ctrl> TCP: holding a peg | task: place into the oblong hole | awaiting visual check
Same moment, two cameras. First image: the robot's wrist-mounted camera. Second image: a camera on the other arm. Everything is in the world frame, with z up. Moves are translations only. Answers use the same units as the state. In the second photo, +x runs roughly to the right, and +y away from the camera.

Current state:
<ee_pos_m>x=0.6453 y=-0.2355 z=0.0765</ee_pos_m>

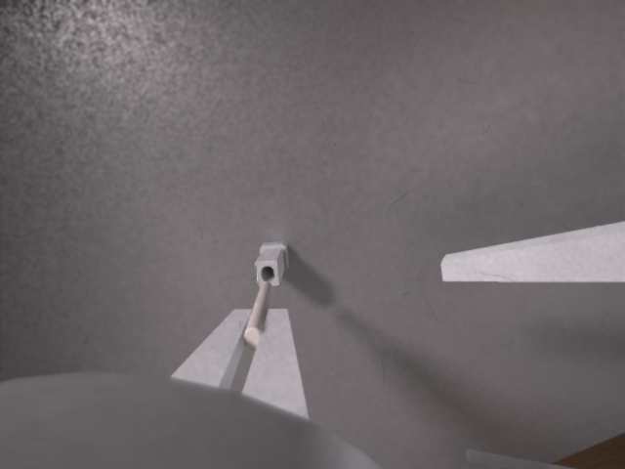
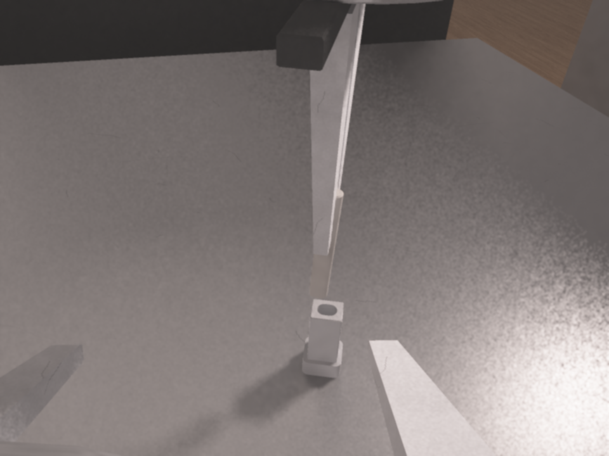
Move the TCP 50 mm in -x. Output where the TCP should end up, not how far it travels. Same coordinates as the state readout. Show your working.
Now at x=0.6453 y=-0.2355 z=0.0765
Move by x=-0.0500 y=0.0000 z=0.0000
x: 0.6453 - 0.0500 = 0.5953
y: -0.2355 + 0.0000 = -0.2355
z: 0.0765 + 0.0000 = 0.0765
Answer: x=0.5953 y=-0.2355 z=0.0765

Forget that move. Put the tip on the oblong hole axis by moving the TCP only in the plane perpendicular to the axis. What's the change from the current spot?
x=0.0044 y=0.0002 z=0.0000
